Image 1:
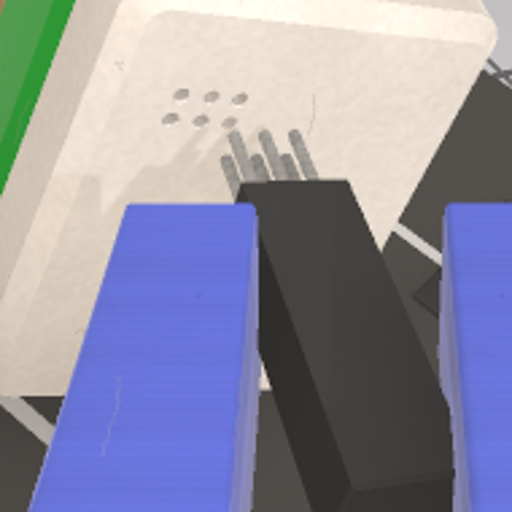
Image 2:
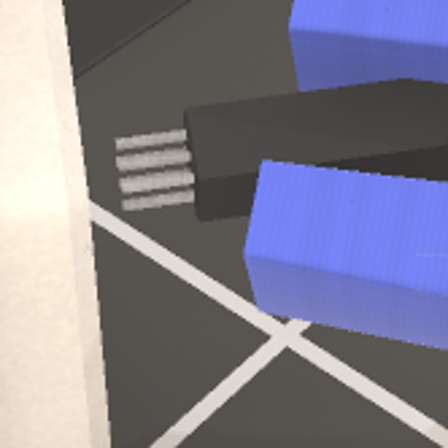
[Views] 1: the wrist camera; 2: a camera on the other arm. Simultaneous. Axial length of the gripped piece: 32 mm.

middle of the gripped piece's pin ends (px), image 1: (260, 146)
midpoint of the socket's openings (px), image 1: (206, 110)
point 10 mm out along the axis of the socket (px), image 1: (239, 202)
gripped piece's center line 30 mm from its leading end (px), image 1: (391, 484)
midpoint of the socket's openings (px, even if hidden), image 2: (86, 207)
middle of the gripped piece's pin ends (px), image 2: (119, 175)
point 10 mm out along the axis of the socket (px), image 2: (198, 191)
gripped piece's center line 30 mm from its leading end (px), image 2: (441, 129)
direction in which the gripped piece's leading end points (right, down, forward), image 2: [-0.97, 0.11, -0.23]
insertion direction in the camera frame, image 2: [-0.97, 0.11, -0.23]
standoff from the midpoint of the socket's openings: 3.3 mm
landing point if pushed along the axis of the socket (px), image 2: (82, 180)
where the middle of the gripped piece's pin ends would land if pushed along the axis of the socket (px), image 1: (248, 117)
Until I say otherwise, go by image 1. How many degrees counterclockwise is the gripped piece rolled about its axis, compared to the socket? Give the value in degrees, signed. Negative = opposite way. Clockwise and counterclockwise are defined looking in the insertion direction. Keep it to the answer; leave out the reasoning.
+6
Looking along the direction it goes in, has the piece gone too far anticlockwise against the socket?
Yes
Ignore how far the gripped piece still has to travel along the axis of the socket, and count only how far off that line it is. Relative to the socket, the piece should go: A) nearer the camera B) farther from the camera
A
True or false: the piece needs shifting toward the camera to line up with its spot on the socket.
True
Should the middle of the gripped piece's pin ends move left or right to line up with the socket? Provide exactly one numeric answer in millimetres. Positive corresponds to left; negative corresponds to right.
+3.0
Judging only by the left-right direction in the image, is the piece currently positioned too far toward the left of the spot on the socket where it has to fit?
No
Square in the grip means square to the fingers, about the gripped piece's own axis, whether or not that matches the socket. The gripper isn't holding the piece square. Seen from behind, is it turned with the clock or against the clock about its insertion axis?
It's turned with the clock.
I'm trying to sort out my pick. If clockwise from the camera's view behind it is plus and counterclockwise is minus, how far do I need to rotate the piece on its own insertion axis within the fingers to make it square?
-18°
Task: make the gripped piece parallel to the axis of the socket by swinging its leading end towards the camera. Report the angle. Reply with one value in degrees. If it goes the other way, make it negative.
0
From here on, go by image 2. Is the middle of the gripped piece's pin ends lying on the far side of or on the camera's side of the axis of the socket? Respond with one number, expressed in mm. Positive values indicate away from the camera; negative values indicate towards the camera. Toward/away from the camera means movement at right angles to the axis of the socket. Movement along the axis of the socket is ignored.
+3.1
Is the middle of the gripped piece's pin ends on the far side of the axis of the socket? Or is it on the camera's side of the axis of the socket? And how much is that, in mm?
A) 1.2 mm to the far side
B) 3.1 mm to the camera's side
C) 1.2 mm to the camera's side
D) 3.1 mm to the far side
D
